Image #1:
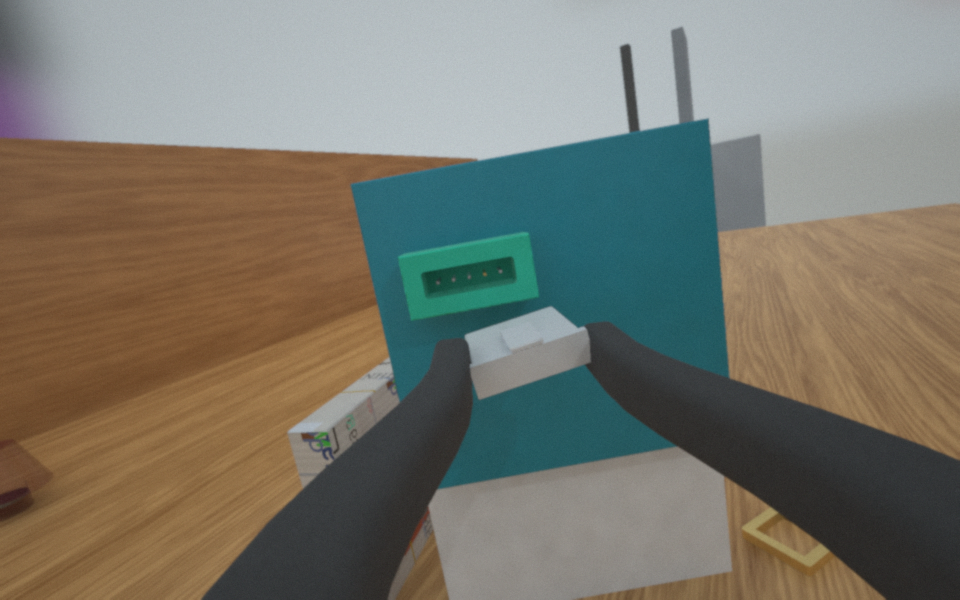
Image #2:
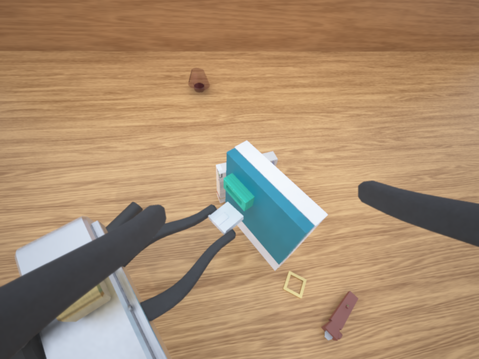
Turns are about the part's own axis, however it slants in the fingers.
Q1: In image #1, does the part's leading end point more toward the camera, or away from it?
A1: away
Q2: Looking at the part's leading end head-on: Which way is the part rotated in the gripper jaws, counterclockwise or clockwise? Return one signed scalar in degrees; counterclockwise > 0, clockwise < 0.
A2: -11
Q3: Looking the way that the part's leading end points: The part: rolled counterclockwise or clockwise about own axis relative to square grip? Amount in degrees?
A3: 11° counterclockwise
